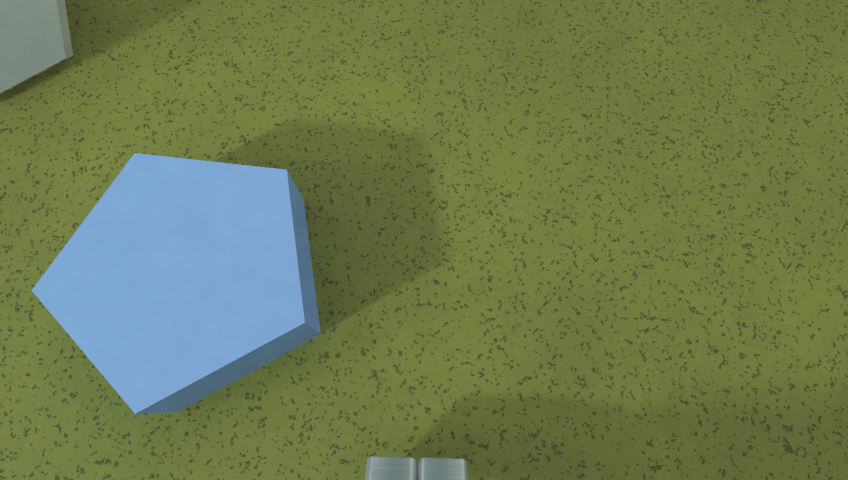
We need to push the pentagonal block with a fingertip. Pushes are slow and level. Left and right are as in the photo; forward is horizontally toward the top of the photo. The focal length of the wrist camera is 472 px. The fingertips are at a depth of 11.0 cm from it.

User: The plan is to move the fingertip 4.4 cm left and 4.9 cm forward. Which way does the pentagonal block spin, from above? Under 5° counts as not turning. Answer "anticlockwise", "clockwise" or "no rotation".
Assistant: anticlockwise
